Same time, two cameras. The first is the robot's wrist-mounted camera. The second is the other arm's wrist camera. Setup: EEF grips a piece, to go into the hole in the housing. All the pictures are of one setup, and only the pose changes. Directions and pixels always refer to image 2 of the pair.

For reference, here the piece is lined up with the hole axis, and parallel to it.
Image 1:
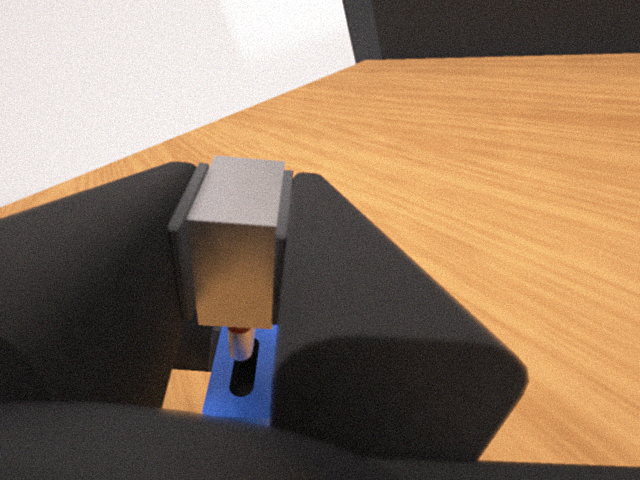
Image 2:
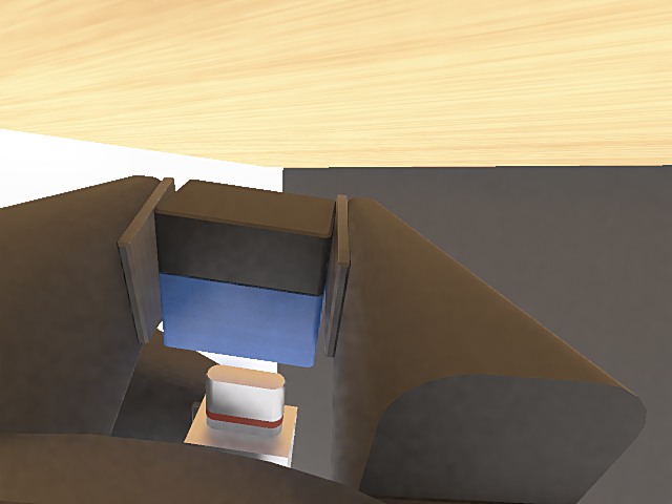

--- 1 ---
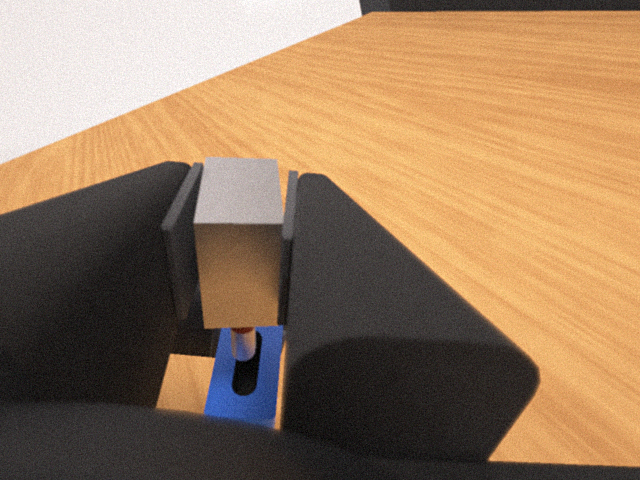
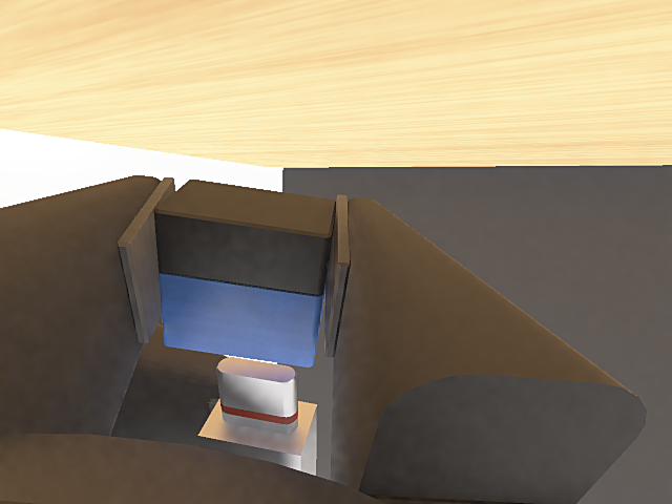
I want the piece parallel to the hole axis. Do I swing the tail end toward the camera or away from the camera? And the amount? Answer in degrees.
away, 2°
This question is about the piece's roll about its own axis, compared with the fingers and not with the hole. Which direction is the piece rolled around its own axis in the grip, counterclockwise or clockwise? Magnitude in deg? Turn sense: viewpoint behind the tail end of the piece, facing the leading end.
counterclockwise, 7°
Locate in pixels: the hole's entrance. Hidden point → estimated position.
[248, 330]

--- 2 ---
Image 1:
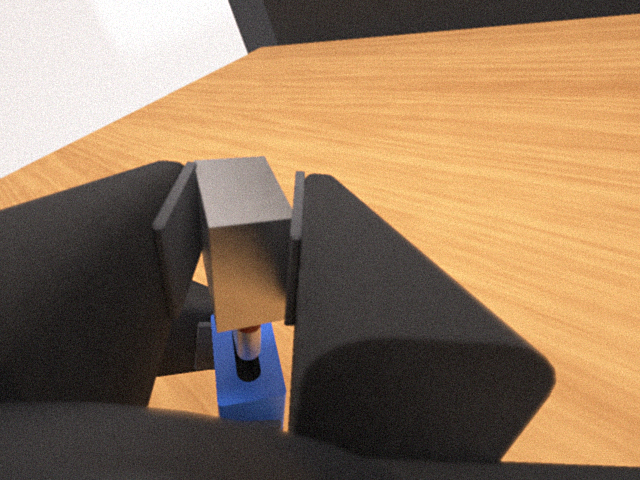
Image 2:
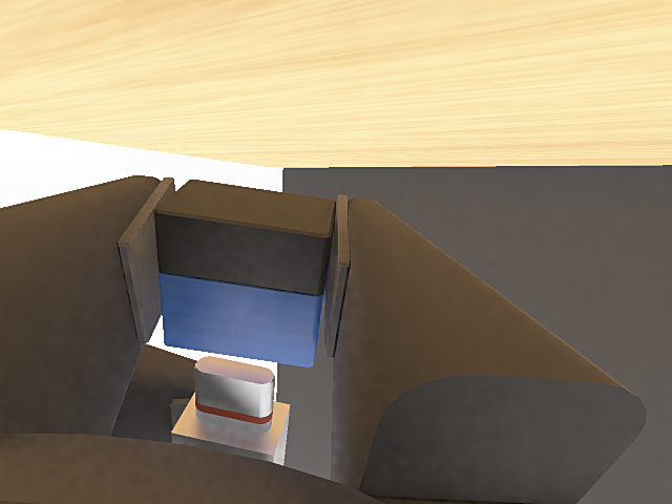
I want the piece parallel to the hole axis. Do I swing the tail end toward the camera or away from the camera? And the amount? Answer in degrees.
0°
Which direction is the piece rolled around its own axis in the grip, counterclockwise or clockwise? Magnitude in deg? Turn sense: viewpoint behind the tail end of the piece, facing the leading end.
counterclockwise, 19°
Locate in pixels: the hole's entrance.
[248, 330]

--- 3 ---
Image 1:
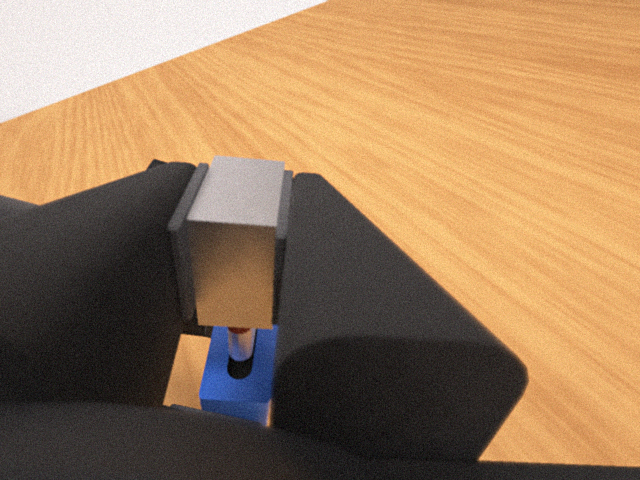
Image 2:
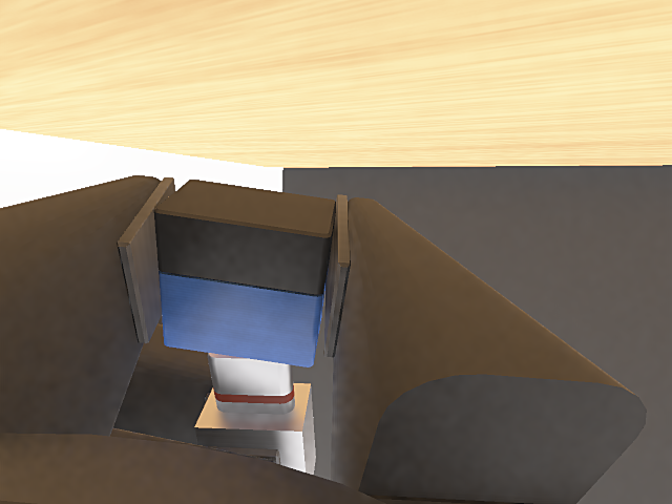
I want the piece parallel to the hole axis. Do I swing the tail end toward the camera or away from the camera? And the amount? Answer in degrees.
away, 5°
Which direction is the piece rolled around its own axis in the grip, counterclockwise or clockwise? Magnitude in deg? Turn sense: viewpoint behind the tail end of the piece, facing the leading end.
0°
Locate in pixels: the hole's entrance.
[248, 330]

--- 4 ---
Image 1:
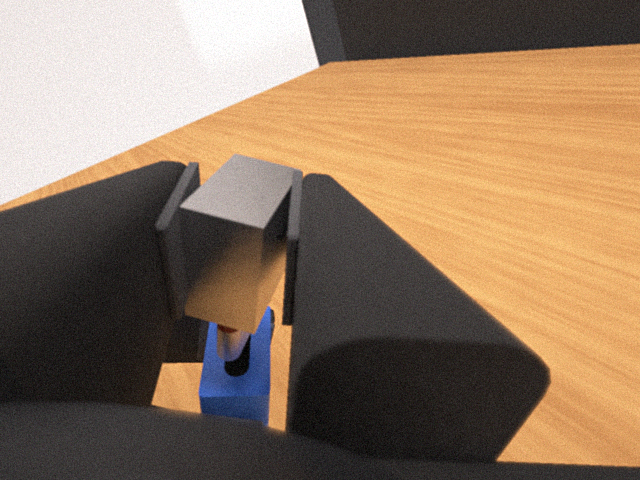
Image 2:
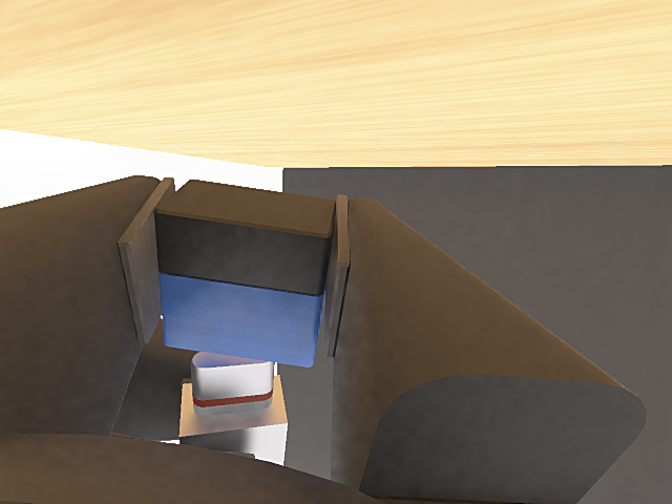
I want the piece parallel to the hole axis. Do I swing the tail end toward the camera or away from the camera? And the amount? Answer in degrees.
toward, 3°
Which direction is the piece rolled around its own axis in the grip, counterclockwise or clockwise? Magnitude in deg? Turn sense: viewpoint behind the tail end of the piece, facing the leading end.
clockwise, 14°
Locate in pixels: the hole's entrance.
[248, 330]

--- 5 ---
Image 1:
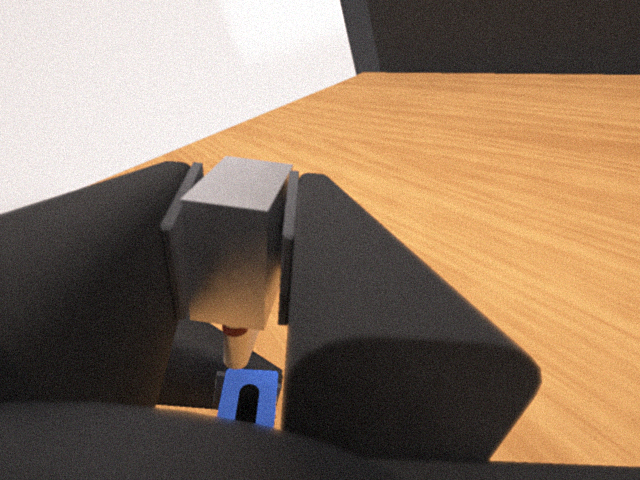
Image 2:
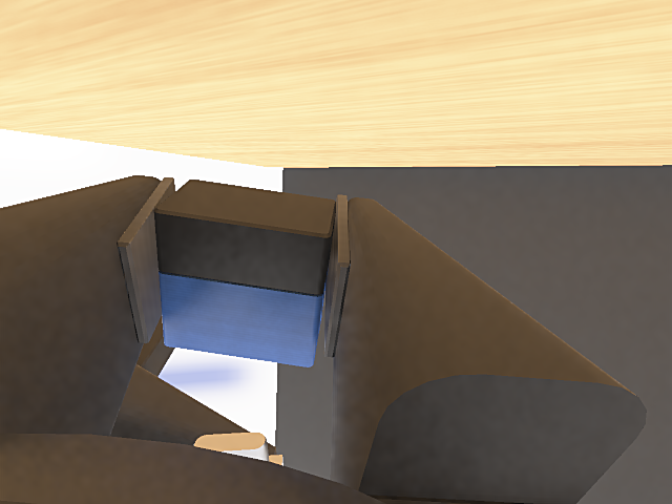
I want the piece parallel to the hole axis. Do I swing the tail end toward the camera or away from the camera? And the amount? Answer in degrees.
away, 2°
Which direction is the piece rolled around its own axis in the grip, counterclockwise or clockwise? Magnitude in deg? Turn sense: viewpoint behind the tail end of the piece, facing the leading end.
clockwise, 8°
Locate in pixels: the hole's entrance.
[248, 330]
